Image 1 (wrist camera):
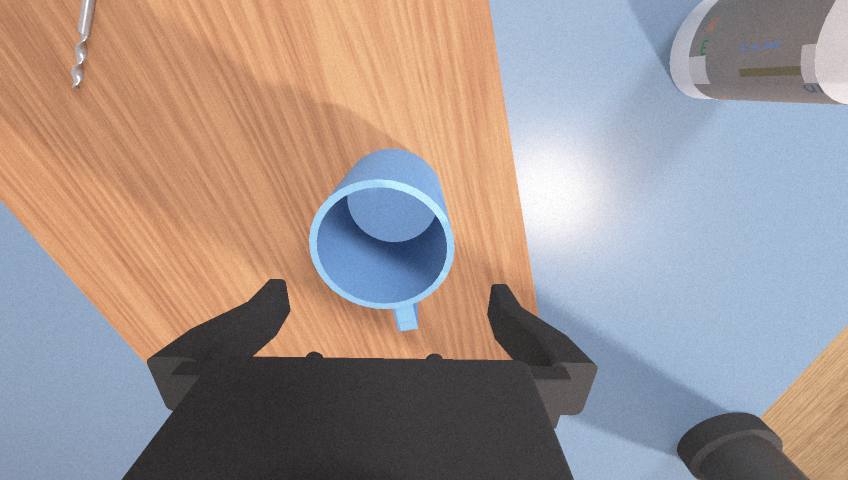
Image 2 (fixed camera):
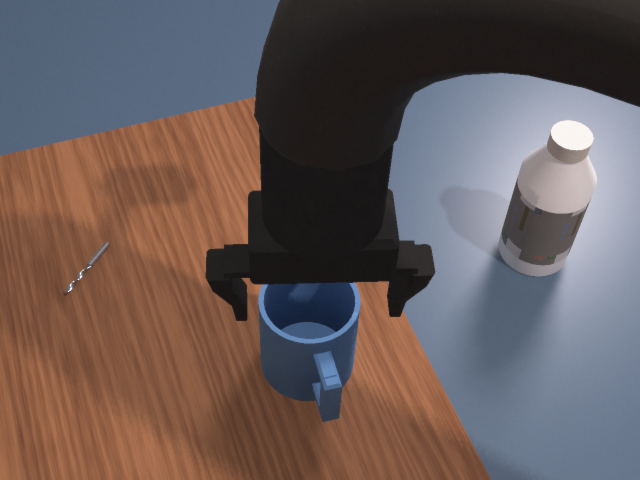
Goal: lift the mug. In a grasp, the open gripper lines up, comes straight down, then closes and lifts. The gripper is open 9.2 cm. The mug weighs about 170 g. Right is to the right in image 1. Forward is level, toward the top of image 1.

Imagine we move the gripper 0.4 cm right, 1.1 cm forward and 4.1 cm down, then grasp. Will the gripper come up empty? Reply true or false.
false
